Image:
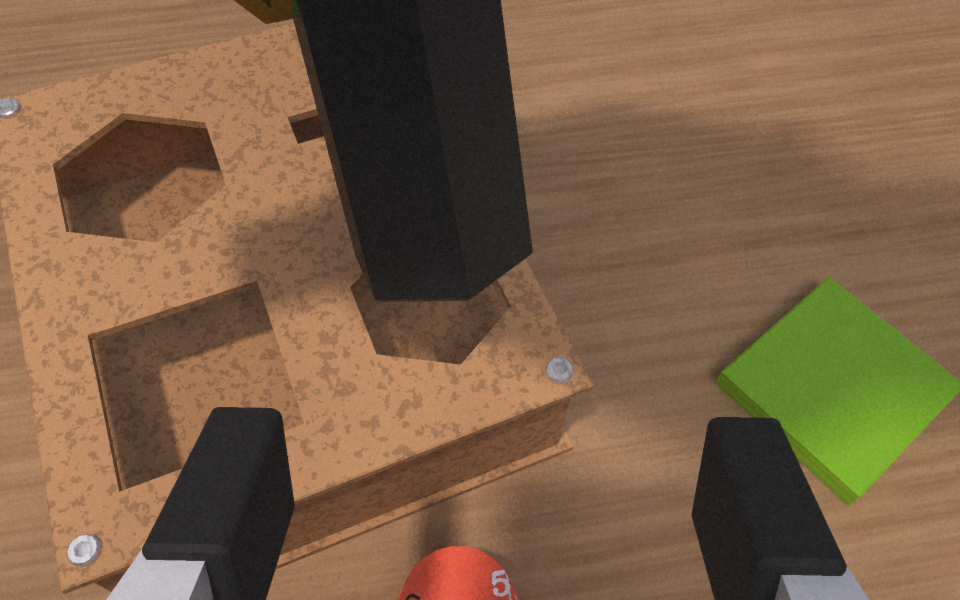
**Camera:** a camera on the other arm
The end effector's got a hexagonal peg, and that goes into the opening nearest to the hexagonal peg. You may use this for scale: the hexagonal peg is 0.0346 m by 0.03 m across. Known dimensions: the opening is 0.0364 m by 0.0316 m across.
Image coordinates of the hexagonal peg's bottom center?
(442, 260)

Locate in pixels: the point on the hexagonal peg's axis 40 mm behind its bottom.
(401, 49)

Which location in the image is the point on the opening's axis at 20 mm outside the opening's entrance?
(426, 246)

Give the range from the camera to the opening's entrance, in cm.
18.4 cm

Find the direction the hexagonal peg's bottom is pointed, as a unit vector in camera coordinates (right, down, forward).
[0.14, 0.83, 0.54]

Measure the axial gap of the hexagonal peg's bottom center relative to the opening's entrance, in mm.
28.4 mm

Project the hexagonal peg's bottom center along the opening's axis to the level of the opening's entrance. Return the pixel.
(445, 332)

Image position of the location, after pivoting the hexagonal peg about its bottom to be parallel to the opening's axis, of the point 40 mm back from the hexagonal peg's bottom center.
(438, 109)

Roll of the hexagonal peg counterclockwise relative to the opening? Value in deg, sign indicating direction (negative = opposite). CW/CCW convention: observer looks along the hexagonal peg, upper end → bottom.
-2

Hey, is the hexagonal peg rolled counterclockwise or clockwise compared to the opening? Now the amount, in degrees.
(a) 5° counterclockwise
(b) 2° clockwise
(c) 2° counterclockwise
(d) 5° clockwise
b

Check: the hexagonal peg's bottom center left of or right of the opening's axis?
Right

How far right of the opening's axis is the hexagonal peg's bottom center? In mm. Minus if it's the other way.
3.0

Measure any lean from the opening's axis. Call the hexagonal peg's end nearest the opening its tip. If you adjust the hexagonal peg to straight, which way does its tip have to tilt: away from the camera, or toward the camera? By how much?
Away from the camera, 27 degrees

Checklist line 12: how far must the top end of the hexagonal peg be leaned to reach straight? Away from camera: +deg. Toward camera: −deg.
-27°

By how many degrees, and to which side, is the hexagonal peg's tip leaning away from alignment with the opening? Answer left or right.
8 degrees, right

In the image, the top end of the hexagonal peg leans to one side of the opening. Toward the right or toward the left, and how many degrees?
Toward the left, 8°

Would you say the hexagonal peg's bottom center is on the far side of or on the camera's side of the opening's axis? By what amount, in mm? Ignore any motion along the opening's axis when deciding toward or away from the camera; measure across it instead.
Camera's side, 9.2 mm

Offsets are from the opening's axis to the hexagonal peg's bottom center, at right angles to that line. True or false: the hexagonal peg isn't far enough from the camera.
True
